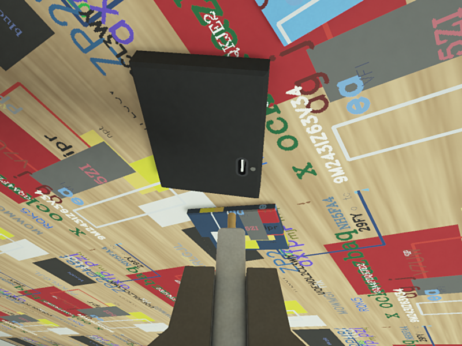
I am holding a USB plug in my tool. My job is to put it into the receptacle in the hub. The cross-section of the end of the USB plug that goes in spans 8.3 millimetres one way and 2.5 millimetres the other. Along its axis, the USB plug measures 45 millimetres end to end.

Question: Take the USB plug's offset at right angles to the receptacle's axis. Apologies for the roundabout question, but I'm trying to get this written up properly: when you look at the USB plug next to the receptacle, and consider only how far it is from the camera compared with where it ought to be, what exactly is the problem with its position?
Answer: It's too close to the camera

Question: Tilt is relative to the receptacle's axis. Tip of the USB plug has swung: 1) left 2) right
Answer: 1

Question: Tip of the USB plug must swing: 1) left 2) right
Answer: 2

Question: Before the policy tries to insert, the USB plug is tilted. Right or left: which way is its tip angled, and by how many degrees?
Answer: Left, 8 degrees

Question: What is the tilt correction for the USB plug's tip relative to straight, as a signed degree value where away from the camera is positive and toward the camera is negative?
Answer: -4°
